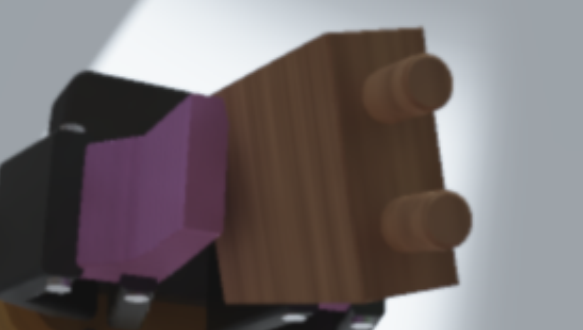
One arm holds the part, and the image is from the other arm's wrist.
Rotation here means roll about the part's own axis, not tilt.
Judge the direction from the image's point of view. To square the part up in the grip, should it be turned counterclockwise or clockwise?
Clockwise
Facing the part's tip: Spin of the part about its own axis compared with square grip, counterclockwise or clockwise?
Counterclockwise
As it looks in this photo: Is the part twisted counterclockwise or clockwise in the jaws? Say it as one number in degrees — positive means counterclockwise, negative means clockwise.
+16
